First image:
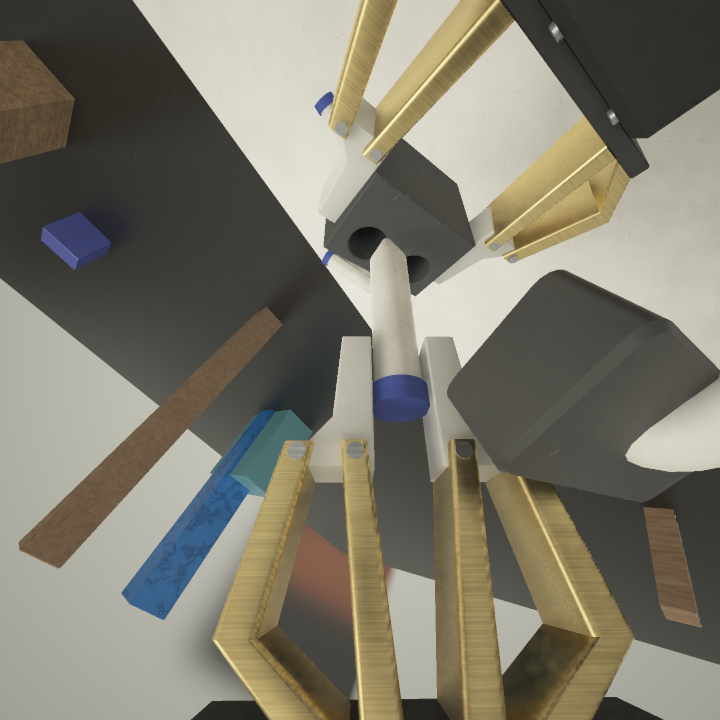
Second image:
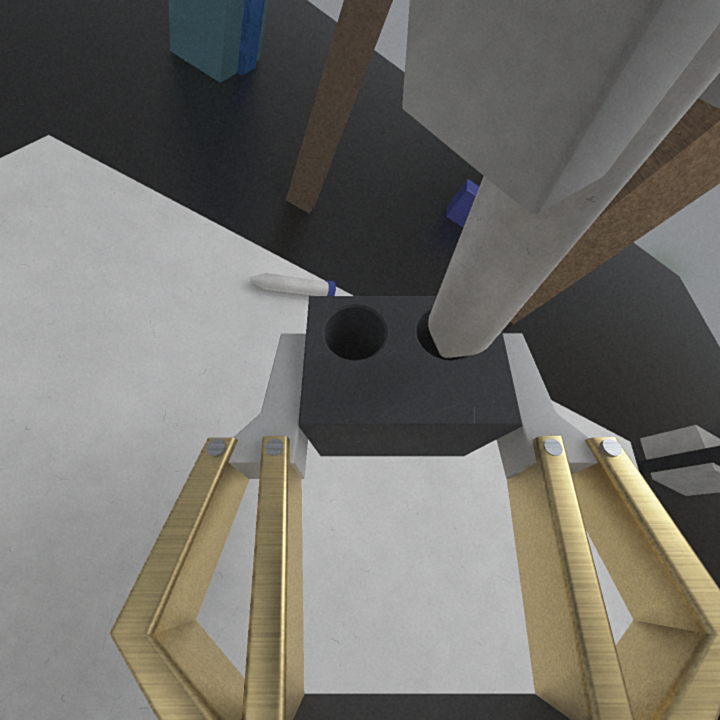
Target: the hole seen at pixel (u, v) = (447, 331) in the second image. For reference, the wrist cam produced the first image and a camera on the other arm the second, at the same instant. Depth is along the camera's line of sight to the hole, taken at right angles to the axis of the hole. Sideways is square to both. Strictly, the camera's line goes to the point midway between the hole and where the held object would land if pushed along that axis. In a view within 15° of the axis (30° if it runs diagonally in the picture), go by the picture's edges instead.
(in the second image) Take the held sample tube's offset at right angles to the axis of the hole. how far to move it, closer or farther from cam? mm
farther, 10.1 mm
